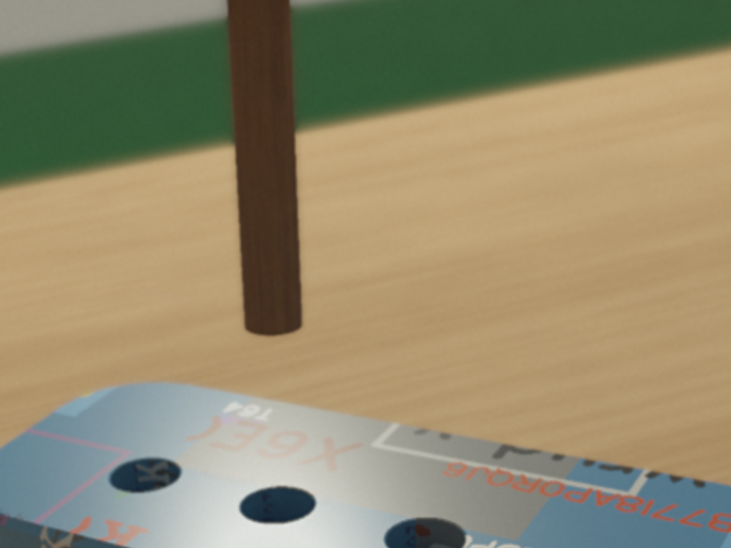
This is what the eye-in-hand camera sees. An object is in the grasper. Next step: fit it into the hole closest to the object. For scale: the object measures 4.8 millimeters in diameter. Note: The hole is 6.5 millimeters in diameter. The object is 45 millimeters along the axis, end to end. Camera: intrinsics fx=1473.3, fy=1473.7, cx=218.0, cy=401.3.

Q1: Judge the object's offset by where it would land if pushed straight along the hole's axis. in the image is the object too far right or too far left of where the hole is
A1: too far right

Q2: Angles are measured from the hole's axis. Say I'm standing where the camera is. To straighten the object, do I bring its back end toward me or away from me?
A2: Toward

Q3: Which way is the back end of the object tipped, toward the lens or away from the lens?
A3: Away from the lens

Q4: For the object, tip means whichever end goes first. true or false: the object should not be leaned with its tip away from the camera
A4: false

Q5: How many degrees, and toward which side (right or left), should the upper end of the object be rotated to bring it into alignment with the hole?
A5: 1.7° to the left

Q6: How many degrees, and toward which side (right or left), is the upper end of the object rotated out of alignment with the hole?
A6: 1.7° to the right

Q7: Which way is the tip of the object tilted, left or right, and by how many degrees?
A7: Left, 1.7 degrees
